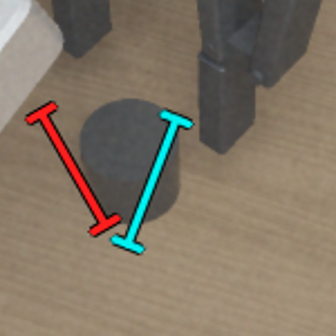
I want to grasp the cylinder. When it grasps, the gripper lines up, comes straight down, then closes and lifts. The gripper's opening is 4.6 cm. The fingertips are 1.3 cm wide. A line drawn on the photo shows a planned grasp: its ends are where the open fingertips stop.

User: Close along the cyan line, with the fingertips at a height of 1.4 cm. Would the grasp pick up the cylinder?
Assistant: Yes
